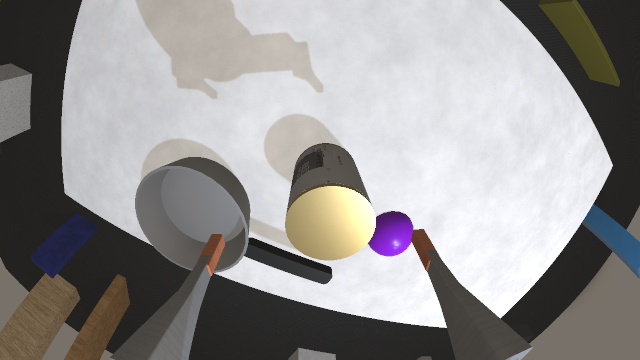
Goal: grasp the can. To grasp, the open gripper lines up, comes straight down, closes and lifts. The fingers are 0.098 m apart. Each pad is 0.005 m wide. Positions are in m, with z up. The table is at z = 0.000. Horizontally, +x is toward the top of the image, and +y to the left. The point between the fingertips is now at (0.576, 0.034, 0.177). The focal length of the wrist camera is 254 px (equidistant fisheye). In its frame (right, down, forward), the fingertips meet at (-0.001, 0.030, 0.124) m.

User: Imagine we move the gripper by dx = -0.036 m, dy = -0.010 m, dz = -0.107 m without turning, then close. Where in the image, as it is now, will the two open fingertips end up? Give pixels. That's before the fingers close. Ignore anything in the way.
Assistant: (275, 199) and (378, 197)

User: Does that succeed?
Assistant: Yes

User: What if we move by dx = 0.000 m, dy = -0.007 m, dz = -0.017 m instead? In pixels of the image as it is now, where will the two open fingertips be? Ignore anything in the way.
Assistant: (244, 221) and (413, 217)

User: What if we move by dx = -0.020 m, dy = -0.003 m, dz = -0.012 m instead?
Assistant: (240, 253) and (403, 248)
